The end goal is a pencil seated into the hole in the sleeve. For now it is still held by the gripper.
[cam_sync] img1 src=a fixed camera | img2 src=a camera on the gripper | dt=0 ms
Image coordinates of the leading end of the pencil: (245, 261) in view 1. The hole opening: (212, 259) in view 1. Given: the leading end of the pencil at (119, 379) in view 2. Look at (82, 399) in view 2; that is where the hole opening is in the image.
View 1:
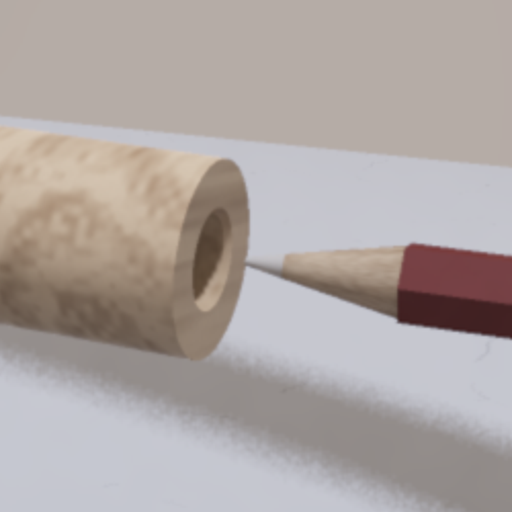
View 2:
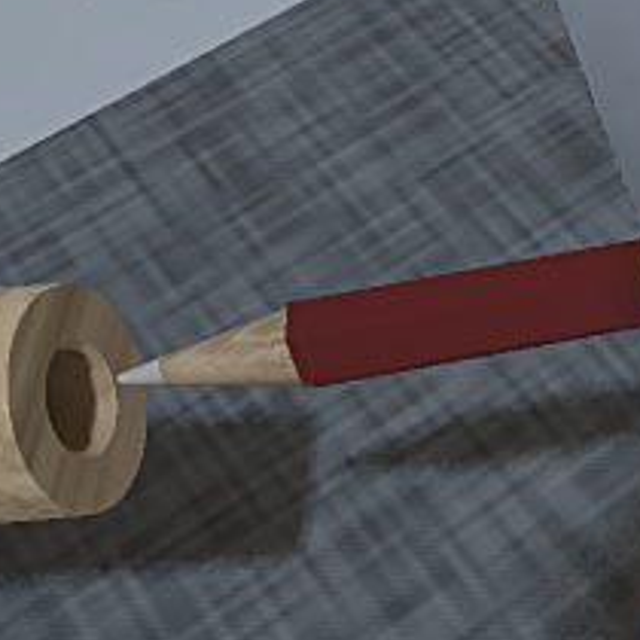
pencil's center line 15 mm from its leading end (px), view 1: (395, 281)
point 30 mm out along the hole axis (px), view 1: (510, 308)
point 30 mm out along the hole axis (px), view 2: (430, 370)
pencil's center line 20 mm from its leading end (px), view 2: (351, 336)
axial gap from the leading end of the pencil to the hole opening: 2.9 mm
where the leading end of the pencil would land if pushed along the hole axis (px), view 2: (86, 381)
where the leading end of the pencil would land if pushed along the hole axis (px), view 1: (219, 256)

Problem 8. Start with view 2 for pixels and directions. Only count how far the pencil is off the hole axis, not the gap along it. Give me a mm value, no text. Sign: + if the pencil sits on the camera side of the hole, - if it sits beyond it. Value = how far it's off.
-0.9

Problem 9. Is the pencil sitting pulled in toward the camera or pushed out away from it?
Pushed out away from the camera, 0.9 mm.

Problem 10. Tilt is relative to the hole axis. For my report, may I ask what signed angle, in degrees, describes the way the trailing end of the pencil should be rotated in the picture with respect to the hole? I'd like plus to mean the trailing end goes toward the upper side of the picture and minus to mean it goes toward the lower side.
-6°

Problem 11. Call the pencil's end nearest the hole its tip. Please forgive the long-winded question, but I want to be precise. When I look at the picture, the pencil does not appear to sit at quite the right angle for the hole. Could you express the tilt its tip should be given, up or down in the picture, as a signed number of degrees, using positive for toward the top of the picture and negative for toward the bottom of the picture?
+6°

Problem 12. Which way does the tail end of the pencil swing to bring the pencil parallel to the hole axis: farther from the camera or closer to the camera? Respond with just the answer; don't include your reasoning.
closer

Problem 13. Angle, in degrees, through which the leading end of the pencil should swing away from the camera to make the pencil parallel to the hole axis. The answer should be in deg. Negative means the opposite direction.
4

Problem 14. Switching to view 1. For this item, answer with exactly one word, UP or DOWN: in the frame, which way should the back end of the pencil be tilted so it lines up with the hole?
DOWN

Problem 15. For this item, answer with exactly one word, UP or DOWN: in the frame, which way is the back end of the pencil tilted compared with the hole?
UP

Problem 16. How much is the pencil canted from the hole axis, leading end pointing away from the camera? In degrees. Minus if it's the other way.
-7

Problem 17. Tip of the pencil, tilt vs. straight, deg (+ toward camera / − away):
7°
